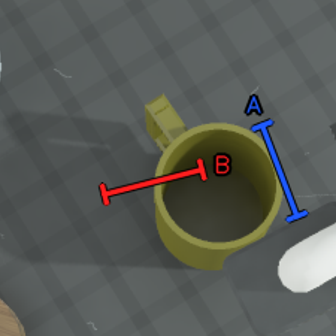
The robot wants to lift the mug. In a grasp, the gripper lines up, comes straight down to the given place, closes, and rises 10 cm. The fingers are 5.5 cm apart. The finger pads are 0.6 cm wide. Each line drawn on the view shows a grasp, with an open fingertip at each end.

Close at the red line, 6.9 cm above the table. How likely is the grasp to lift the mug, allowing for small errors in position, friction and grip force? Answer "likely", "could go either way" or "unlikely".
likely
